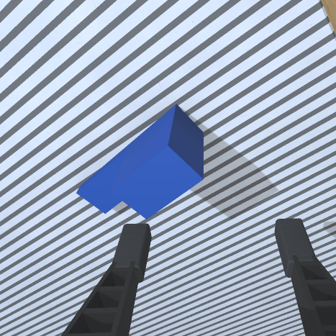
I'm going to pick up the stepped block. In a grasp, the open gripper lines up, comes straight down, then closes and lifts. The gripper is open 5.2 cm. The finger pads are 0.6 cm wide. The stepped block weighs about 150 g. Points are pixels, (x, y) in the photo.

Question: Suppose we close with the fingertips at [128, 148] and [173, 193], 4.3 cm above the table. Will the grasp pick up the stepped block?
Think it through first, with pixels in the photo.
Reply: Way in: clear.
The fingers overlap it by 2.8 cm from their tips.
Width at the pads: 3.4 cm
Once gripped, the pads press on it about 5° from head-on.
Weight: about 150 g
Center of mass: [153, 163], 0.1 cm horizontally from the middle of where it's gripped
The pads can hold that.
Answer: Yes
